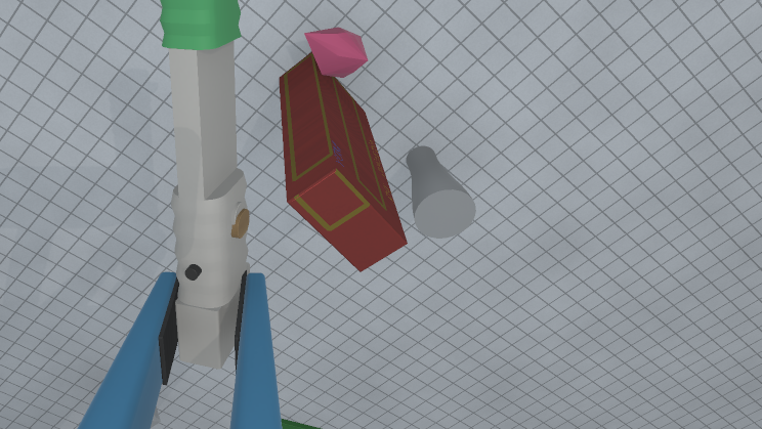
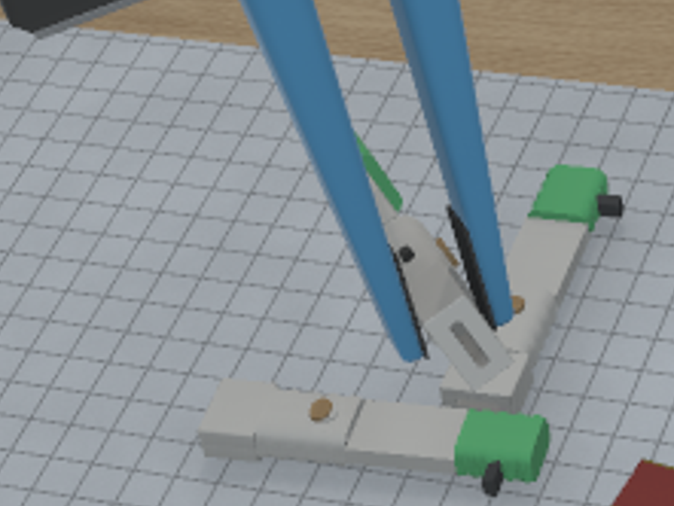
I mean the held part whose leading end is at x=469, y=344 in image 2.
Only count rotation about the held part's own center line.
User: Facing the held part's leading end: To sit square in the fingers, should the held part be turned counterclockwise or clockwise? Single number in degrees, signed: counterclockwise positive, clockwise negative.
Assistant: -17
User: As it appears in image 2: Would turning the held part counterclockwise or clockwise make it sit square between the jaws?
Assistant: Clockwise
